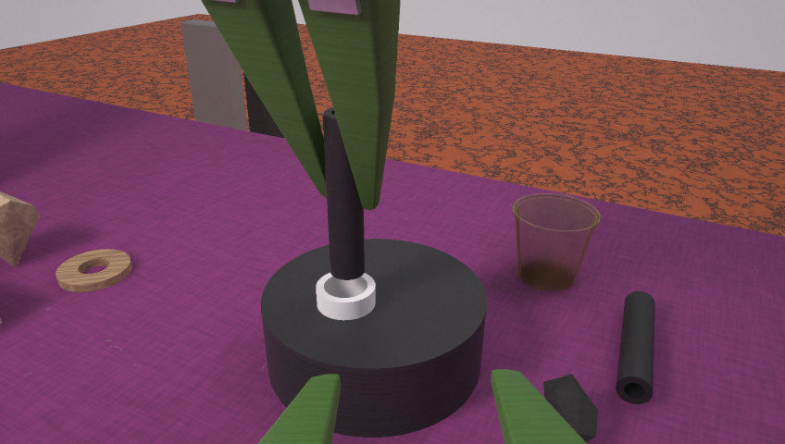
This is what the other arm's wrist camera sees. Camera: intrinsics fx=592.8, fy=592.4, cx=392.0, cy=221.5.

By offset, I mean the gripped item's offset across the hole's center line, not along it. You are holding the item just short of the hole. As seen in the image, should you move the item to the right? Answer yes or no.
No
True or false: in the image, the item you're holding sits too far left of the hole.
False
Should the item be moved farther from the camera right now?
No
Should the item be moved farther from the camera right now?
No
